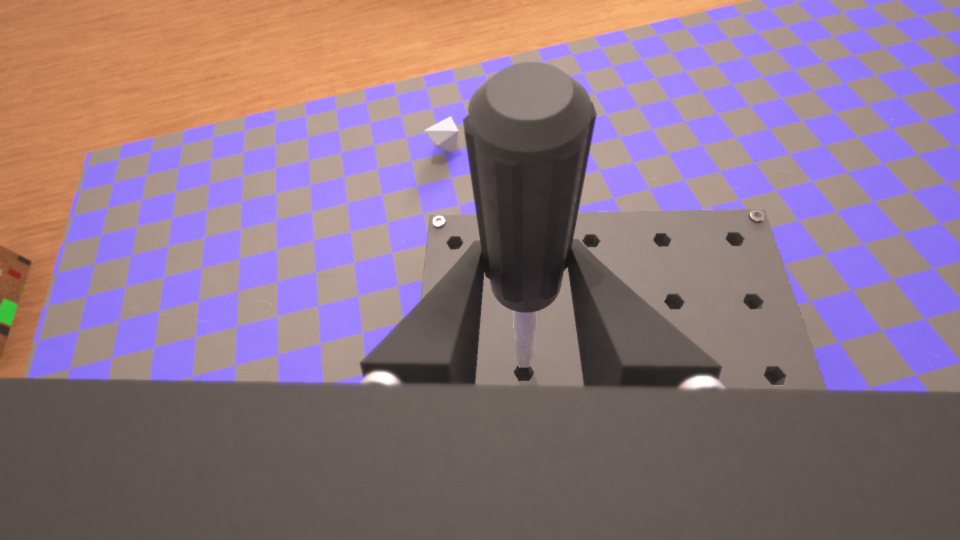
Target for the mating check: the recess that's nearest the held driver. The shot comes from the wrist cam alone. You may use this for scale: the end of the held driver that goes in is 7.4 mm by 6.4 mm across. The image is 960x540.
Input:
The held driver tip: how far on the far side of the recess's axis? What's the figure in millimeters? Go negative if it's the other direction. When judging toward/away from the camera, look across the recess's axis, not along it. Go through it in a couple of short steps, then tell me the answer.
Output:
Tip at x=523, y=359, recess at x=523, y=372
Gap along the axis ≈ 9.1 mm
Pushed straight in, it lands at x=523, y=366
Its miss has a component of 5.9 px further from the camera
Scale that way ≈ 2.39 px/mm
Offset = 5.9 / 2.39 = 2.5 mm
So: 2.5
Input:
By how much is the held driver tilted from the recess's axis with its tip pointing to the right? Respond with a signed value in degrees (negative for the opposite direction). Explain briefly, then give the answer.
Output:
Tip at x=523, y=359
50 mm back along its center line: x=525, y=307
If it were straight, that would be at x=525, y=307
The difference has a component of 0.0 px to the right
At about 3.41 px/mm, that's 0.0 / 3.41 = 0.0 mm
Its top leans asin(0.0 / 50) = 0° that way
So: 0
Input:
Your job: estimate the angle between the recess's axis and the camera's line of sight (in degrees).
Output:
16°
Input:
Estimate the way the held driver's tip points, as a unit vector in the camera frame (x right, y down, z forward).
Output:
[0.08, 0.49, 0.87]
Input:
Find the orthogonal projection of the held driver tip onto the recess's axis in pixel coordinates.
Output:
x=524, y=366
